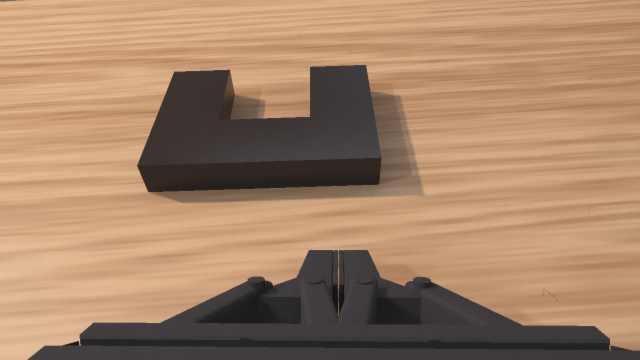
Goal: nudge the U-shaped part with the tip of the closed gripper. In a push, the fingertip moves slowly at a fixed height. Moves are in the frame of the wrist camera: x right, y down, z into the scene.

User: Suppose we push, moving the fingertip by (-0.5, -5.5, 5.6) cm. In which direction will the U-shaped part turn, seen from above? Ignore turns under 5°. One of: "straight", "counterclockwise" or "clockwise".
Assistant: counterclockwise

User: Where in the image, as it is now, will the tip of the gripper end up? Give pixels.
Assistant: (323, 122)

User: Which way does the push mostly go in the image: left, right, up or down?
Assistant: up
